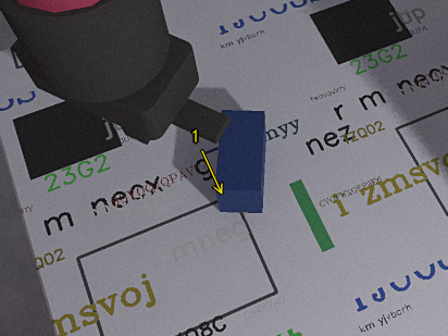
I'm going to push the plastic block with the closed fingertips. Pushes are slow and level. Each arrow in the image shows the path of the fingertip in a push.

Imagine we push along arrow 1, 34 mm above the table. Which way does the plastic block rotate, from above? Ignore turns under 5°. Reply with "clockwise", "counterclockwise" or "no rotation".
counterclockwise

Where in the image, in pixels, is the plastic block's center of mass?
(242, 161)

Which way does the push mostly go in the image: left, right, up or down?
down

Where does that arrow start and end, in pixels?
From (201, 150) to (221, 193)
